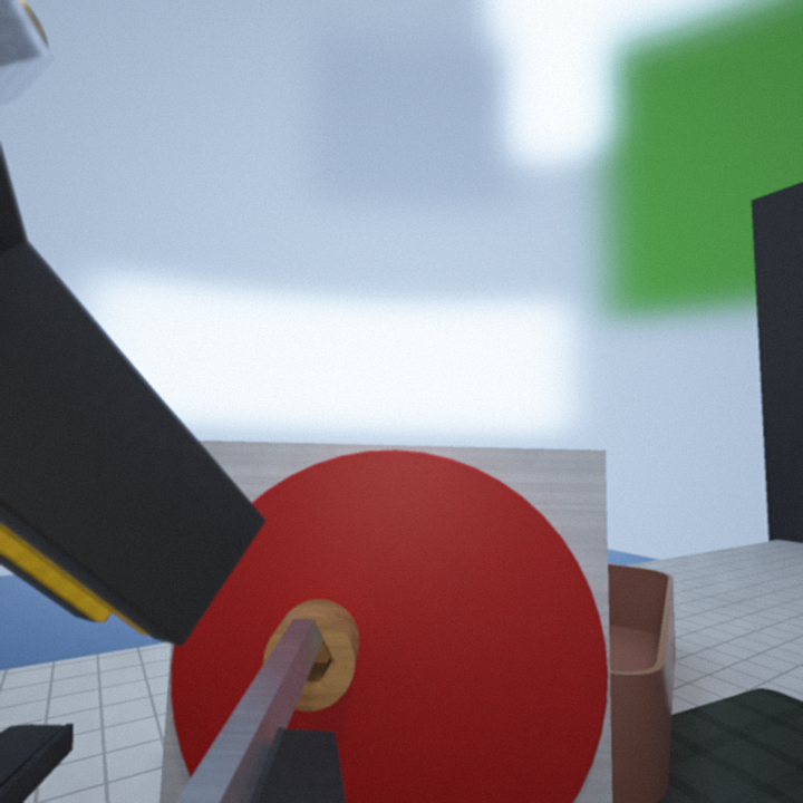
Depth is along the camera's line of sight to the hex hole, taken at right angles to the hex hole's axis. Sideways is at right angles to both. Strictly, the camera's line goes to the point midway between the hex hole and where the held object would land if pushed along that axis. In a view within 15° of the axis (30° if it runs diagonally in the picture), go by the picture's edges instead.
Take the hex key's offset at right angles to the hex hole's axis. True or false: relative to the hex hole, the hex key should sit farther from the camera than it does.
True

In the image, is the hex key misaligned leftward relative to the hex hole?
Yes

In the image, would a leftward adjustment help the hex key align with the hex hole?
No

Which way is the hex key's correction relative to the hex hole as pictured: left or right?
Right
